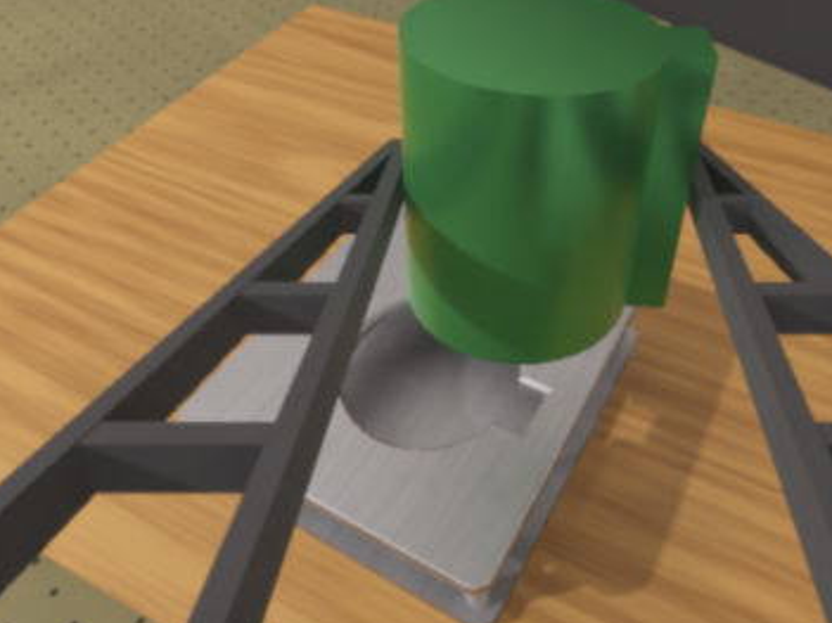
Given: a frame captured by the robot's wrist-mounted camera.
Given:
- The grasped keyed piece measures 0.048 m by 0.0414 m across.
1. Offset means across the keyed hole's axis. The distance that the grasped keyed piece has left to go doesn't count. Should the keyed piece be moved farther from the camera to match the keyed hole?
Yes

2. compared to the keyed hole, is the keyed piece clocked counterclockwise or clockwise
counterclockwise

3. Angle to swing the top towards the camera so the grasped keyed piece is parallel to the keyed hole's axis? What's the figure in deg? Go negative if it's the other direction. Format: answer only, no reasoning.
6.3

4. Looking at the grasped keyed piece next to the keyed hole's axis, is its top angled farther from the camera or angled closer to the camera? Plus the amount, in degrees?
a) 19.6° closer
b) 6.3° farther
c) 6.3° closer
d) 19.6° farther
b

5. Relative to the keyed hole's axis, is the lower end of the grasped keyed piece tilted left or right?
Left

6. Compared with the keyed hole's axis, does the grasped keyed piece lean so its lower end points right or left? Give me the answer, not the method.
Left

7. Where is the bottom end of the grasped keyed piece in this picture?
(517, 280)

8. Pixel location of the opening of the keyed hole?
(432, 364)

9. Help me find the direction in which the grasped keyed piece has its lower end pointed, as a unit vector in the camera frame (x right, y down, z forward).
[-0.07, 0.83, 0.55]

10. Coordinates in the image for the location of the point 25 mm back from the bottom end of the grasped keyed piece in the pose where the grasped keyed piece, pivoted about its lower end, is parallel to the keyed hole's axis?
(515, 182)

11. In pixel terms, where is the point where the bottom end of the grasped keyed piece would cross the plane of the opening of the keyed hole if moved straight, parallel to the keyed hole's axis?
(521, 412)
